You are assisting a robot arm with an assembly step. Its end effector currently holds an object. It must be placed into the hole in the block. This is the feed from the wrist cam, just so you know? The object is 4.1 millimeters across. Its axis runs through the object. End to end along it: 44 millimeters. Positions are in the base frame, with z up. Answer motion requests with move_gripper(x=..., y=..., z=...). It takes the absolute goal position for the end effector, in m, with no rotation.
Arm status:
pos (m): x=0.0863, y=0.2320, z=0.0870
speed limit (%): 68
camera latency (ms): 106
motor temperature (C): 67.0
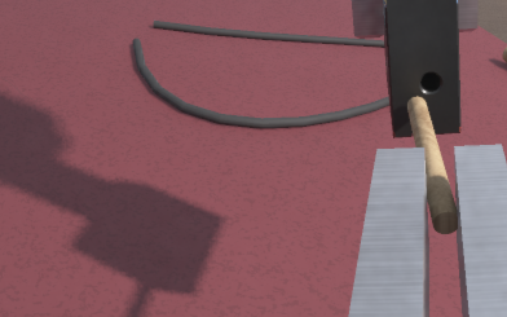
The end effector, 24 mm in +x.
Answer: move_gripper(x=0.1103, y=0.2320, z=0.0870)
